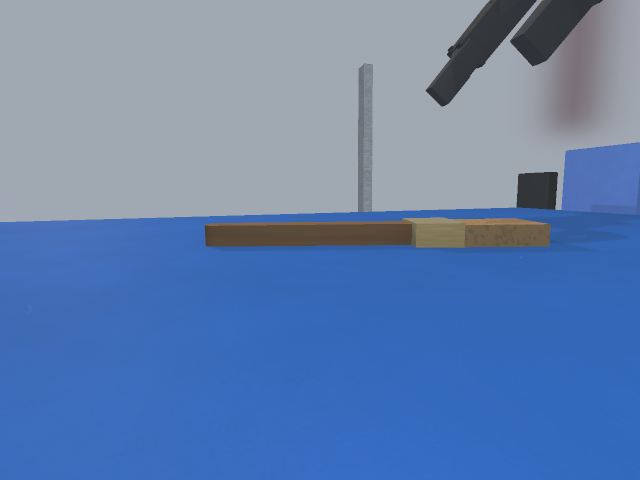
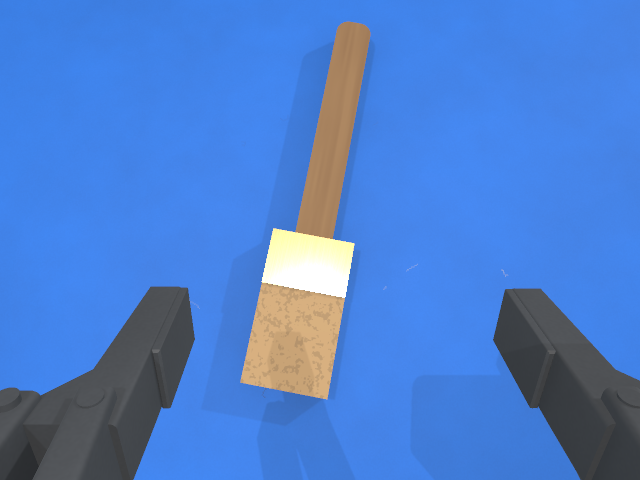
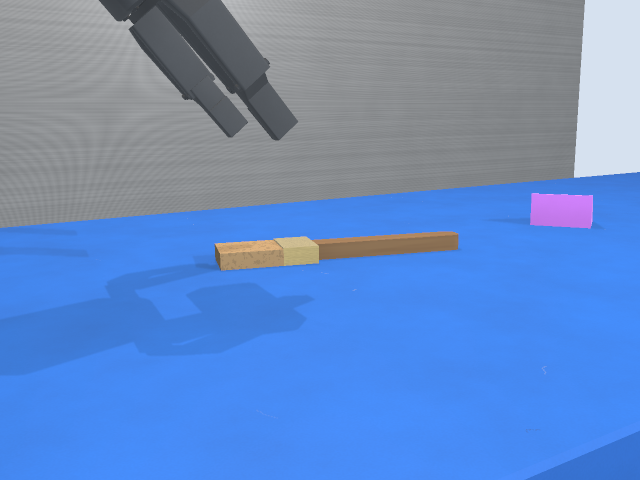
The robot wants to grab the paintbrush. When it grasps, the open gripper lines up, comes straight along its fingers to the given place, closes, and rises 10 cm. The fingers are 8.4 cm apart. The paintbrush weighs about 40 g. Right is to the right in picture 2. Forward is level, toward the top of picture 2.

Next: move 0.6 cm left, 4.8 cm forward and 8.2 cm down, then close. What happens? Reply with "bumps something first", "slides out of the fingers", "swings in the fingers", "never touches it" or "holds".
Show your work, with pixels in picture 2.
Open fingertips: [229, 222] and [407, 223]
Their height above the table: 1.4 cm
Way in: clear.
The fingers overlap it by 0.7 cm from their tips.
Width at the pads: 3.9 cm
Once gripped, the pads press on it about 5° from head-on.
Weight: about 40 g
Center of mass: [316, 225]
The pads can hold that.
Answer: holds

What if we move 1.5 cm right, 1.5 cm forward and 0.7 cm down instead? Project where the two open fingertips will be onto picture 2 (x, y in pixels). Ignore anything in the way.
[251, 264] and [533, 266]

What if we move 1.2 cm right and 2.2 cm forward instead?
[240, 235] and [534, 237]

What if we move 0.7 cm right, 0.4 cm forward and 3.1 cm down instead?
[235, 306] and [480, 307]
